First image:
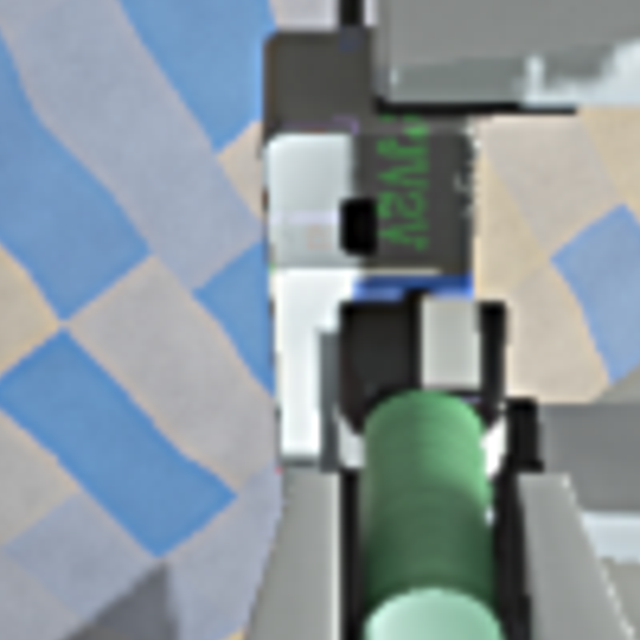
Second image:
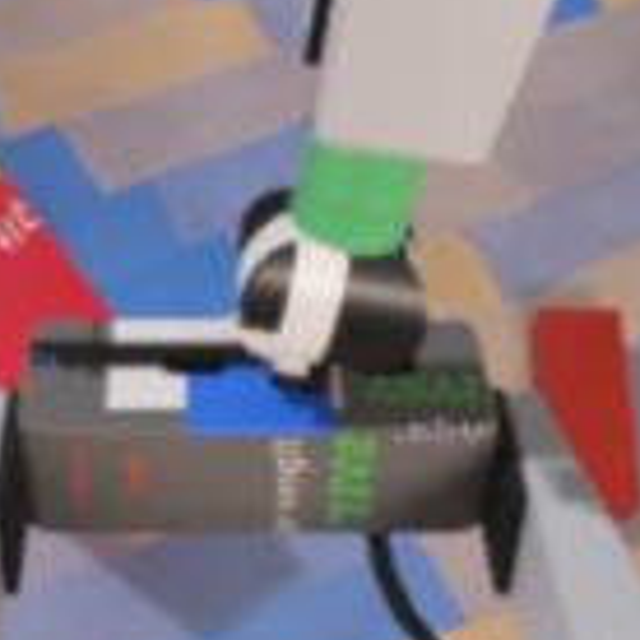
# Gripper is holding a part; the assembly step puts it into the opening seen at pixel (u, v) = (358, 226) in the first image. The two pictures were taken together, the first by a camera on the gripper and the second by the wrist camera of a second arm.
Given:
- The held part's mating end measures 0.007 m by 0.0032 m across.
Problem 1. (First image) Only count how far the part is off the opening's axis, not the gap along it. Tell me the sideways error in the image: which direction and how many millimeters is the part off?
Right, 5.3 mm
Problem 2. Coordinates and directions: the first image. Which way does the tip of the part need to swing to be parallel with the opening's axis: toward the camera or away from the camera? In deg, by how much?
Toward, 11°
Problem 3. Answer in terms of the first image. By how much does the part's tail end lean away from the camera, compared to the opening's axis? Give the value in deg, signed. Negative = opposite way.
-11
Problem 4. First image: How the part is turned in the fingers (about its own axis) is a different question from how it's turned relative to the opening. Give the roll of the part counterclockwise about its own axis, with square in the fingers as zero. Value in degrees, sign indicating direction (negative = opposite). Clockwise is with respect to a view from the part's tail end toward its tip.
0
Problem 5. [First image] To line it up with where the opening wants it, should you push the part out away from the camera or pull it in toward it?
Pull in
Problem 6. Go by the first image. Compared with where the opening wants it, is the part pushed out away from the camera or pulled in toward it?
Pushed out
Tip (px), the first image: [416, 316]
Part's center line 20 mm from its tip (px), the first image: [422, 434]
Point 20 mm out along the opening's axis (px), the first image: [363, 373]
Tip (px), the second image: [298, 384]
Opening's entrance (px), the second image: [385, 364]
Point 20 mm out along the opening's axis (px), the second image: [400, 218]
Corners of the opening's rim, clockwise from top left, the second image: [351, 354], [415, 354], [419, 374], [353, 374]
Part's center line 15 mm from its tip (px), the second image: [330, 275]
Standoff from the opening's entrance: 1.7 mm
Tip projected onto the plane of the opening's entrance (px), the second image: [297, 396]
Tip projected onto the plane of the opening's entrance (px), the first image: [416, 304]
